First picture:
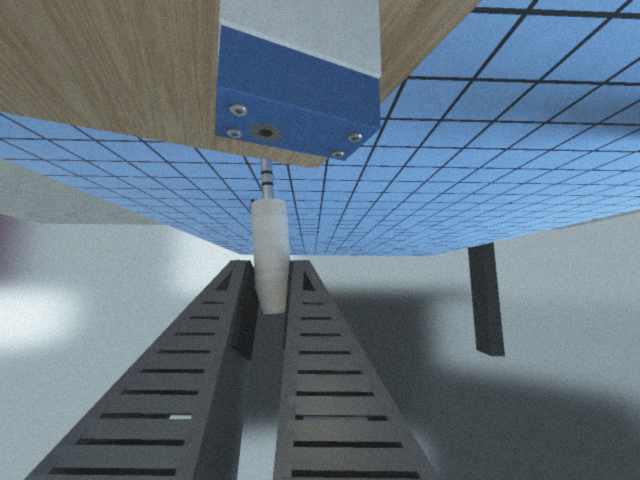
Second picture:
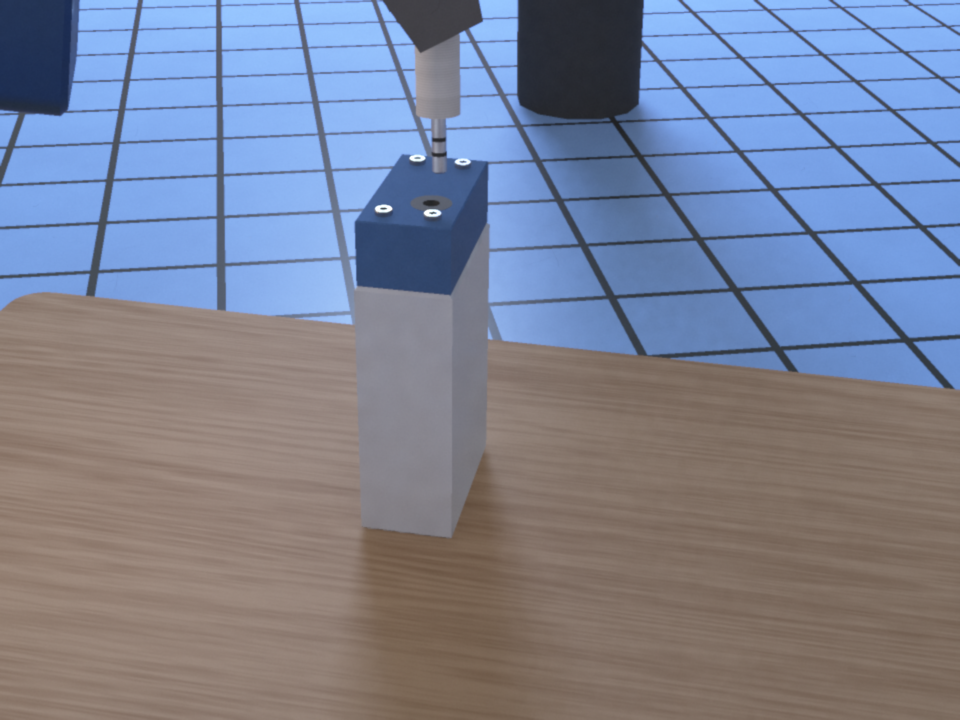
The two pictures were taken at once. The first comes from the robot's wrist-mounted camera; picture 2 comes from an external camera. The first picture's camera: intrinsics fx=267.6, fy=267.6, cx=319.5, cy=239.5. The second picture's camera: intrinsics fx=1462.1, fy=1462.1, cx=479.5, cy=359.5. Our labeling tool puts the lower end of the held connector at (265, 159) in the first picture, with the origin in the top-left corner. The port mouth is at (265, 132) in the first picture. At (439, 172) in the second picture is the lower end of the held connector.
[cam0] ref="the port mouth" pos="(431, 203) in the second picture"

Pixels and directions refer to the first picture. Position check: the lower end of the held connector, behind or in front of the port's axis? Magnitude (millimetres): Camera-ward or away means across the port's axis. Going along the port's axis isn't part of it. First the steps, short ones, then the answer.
The first picture: tip at (265, 159), port at (265, 132)
The second picture: tip at (439, 172), port at (431, 203)
Let g be the gap along the axis, d the offset away from the first picture's camera, and s the offset to the right in the first picture
s ≈ 0.4 mm
In the first picture it looks 7.5 mm out along the axis: 0.86 g + 0.51 d = 7.5
In the second picture it looks 1.9 mm across the axis (right is positive): 1.0 d + 0.06 s = 1.9
Solving: g = 7.6 mm, d = 1.9 mm
Final answer: 1.9 mm behind

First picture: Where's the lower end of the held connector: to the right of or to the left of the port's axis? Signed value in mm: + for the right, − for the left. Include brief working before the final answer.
Tip at (265, 159), port at (265, 132)
Gap along the axis ≈ 7.6 mm
Pushed straight in, it lands at (266, 136)
Its miss has a component of 1.3 px to the right
Scale that way ≈ 3.39 px/mm
Offset = 1.3 / 3.39 = 0.4 mm
Final answer: +0.4

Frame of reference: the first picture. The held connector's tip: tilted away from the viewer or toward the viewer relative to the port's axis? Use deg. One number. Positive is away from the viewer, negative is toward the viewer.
+1
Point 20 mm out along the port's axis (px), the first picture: (263, 197)
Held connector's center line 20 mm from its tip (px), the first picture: (269, 224)
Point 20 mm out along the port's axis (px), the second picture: (431, 122)
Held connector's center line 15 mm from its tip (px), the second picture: (438, 109)
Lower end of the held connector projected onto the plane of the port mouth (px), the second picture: (439, 202)
